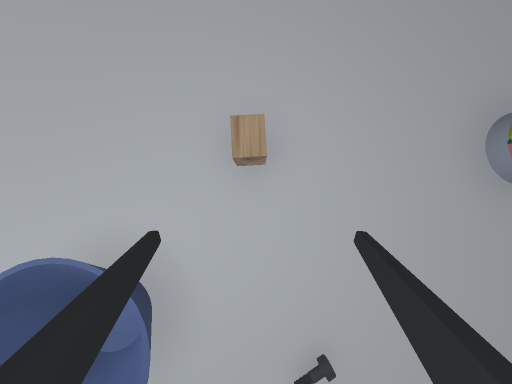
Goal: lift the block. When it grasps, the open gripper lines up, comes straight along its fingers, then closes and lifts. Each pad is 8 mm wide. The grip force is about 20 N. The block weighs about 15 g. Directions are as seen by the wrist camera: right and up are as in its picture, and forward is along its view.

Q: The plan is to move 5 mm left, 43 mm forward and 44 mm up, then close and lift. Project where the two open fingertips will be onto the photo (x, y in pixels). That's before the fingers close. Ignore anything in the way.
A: (183, 161) and (317, 160)

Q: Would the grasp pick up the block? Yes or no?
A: No
